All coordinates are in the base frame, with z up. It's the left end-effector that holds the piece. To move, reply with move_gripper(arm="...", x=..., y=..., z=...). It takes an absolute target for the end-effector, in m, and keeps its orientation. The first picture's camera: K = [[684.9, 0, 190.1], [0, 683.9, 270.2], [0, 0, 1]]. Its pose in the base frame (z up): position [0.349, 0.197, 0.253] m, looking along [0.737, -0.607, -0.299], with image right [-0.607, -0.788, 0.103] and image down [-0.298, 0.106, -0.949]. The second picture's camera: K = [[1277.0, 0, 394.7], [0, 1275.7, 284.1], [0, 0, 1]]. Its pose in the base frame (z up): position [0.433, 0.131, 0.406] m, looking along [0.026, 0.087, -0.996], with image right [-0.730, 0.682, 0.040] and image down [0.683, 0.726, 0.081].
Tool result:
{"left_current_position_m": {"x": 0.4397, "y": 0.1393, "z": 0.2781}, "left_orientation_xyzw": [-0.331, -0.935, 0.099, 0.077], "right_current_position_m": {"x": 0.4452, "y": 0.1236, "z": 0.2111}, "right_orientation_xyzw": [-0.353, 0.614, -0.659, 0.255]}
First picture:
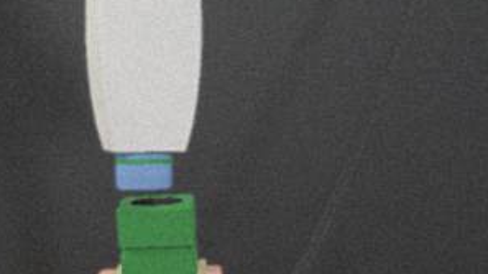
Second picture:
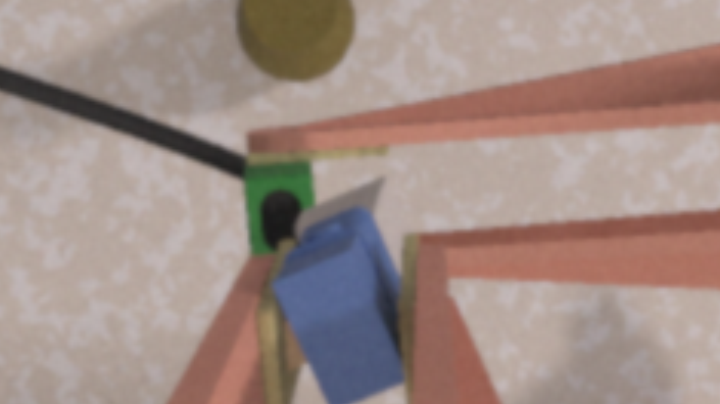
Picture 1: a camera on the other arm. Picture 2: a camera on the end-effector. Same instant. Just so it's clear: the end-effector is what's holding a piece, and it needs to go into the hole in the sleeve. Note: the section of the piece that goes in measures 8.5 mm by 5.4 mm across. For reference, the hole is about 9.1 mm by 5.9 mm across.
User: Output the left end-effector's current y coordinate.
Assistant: 0.1393 m
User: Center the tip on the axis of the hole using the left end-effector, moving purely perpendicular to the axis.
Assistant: move_gripper(arm="left", x=0.4492, y=0.1310, z=0.2786)
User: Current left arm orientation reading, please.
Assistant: [-0.331, -0.935, 0.099, 0.077]
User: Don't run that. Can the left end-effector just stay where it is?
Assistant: move_gripper(arm="left", x=0.4397, y=0.1393, z=0.2781)
